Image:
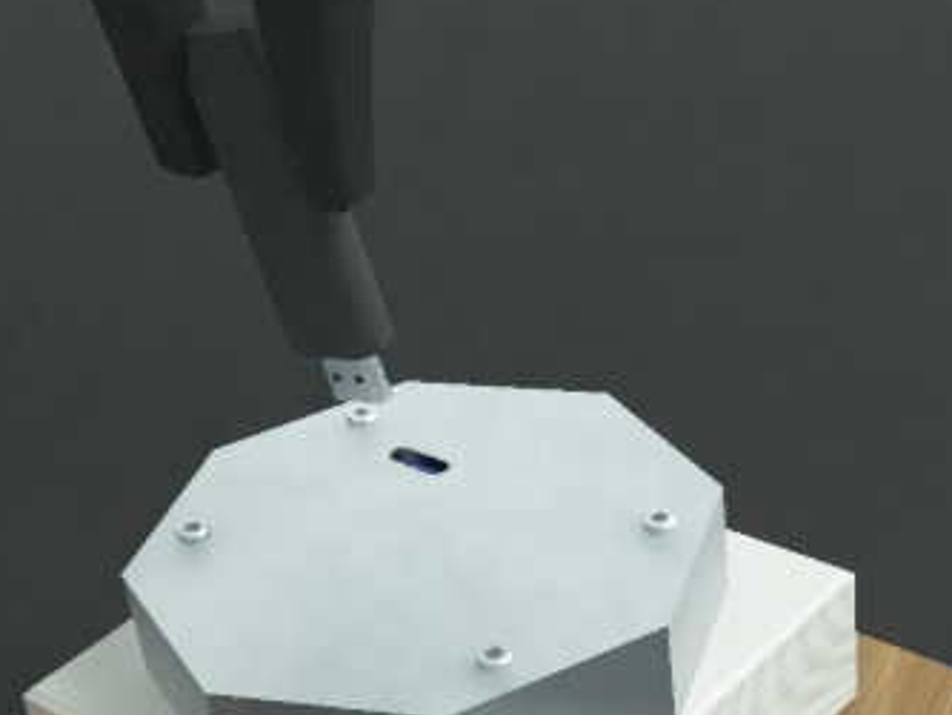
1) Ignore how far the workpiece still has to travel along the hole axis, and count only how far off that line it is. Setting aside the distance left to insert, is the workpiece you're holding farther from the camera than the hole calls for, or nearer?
Nearer
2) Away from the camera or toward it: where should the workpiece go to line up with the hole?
Away from it
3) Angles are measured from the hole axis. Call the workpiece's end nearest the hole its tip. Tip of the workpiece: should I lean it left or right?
Left.
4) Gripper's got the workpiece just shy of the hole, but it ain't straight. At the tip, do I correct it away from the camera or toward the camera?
Away
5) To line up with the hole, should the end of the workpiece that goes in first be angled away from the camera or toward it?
away
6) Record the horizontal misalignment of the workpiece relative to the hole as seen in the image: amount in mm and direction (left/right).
5.2 mm left
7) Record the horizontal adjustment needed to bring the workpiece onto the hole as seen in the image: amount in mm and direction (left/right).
5.2 mm right
